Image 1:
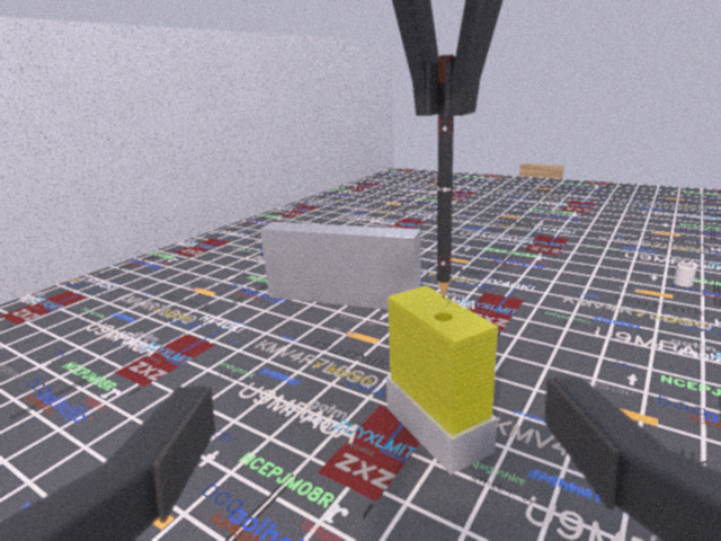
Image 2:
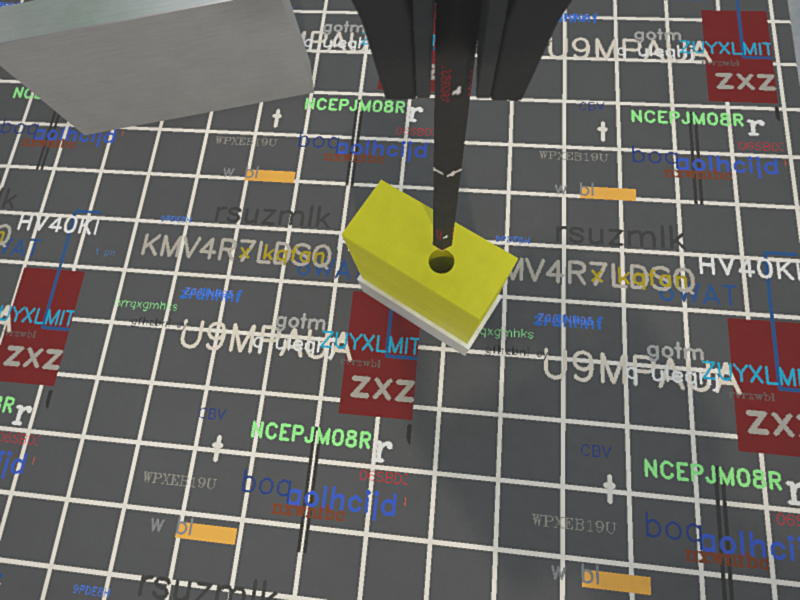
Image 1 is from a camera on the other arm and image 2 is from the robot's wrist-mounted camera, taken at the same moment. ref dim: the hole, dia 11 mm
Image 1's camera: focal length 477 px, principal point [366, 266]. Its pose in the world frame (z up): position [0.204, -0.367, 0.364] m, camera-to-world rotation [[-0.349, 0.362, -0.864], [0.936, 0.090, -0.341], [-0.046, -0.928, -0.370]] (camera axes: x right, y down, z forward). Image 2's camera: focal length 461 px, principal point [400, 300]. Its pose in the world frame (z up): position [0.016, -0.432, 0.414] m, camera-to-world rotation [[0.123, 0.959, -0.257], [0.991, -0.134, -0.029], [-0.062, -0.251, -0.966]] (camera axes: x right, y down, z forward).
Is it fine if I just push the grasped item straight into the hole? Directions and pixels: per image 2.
Yes. It's lined up and straight, so slide it straight in.
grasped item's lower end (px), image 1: [443, 298]
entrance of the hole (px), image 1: [443, 316]
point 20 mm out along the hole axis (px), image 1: [444, 286]
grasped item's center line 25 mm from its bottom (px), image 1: [444, 259]
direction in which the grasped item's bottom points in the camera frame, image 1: [0.05, 0.93, 0.37]
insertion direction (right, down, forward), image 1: [0.05, 0.93, 0.37]
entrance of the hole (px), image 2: [441, 261]
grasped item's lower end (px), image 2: [441, 251]
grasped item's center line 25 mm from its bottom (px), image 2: [443, 225]
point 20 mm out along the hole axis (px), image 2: [442, 243]
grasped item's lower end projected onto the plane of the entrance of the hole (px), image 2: [441, 261]
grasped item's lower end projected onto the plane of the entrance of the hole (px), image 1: [443, 316]
